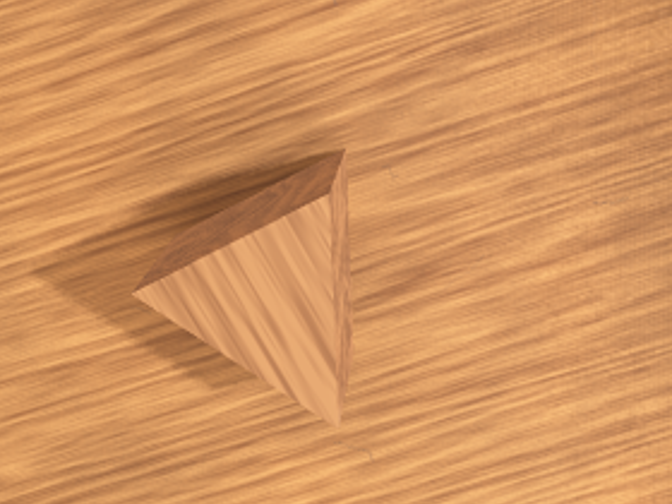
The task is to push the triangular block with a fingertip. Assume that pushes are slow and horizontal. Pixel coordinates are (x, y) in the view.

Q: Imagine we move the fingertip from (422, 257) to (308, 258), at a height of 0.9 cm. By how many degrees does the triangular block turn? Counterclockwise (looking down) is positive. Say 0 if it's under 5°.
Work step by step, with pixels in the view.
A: In the view, it goes mostly left.
The center of mass is at (280, 275). Projected to the push's height, it's at (287, 258).
The push's line passes through the center of mass.
Pushing left, through the center of mass, slides it with almost no turn.
Answer: 0
